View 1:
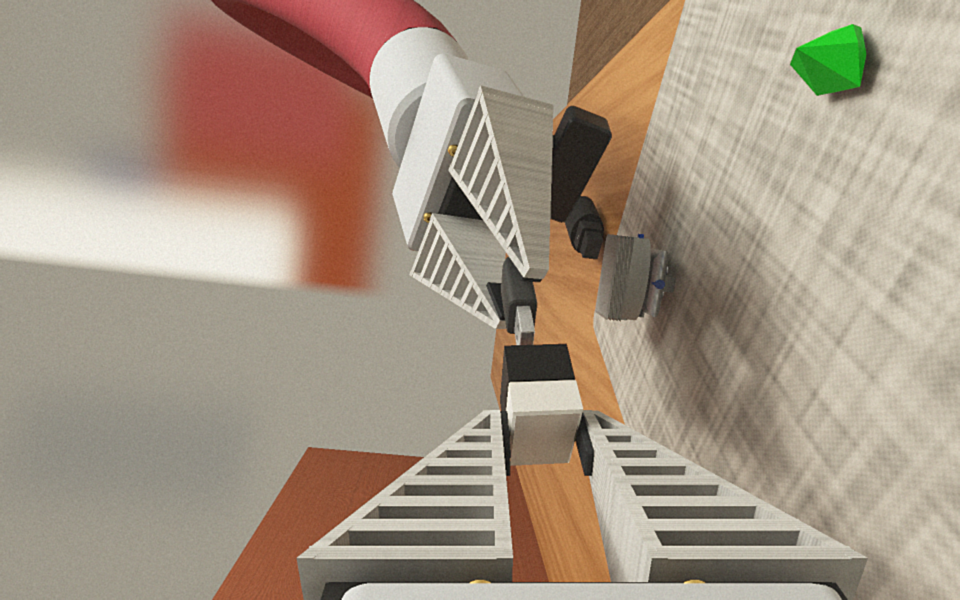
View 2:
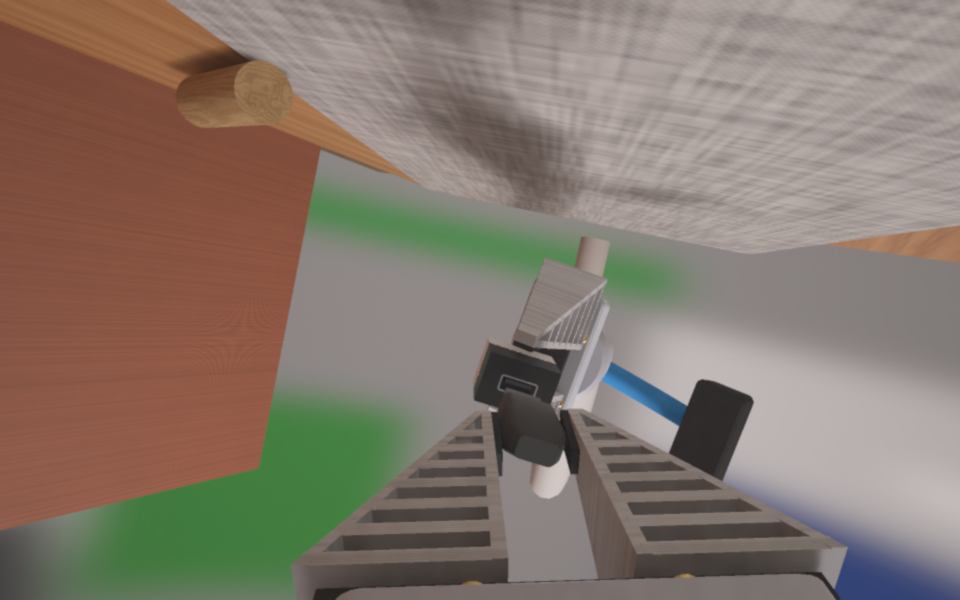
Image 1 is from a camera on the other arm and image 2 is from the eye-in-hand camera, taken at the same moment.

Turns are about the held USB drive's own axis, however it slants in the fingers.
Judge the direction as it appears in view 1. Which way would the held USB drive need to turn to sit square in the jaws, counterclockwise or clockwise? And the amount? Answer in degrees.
Clockwise, 19°
